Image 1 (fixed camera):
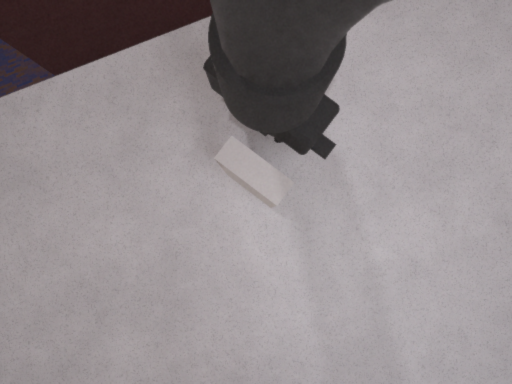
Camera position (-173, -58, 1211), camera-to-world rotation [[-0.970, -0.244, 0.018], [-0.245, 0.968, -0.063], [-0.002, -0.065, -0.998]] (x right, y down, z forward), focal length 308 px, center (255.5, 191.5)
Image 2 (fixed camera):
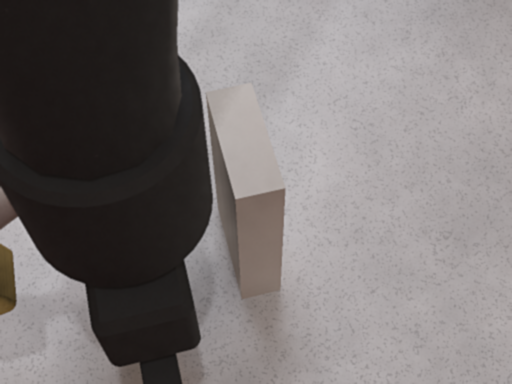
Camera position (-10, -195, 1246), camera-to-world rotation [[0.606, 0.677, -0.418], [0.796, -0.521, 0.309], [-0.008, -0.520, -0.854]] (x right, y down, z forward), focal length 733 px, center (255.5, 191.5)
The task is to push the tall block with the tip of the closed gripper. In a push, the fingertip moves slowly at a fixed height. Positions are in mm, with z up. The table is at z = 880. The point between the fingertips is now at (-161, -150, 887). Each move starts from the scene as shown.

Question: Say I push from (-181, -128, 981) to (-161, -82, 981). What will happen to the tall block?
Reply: It starts to tip over.

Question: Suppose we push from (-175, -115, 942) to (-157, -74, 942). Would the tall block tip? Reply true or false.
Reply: true

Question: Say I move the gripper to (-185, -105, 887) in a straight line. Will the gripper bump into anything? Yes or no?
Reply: Yes

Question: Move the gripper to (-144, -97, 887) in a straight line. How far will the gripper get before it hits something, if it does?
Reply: About 19 mm

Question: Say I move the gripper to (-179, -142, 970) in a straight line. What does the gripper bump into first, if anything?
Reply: Nothing
